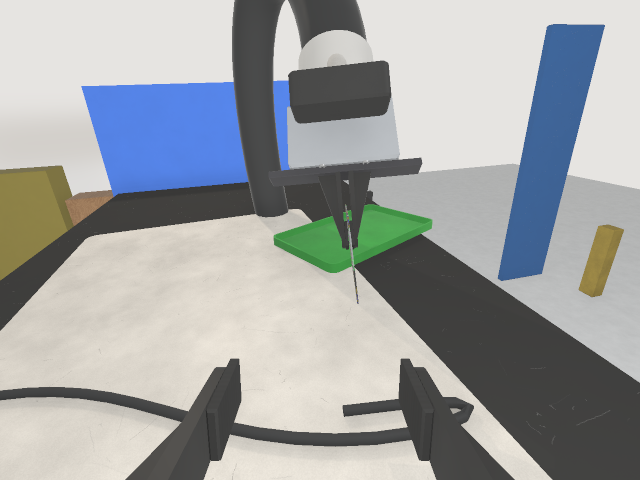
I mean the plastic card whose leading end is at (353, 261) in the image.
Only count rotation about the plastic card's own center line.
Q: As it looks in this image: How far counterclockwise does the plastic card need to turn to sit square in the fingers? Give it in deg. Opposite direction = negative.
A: -2
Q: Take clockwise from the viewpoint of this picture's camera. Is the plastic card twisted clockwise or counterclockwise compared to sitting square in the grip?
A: Counterclockwise
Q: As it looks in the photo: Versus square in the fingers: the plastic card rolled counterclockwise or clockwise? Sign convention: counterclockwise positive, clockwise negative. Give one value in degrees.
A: 2
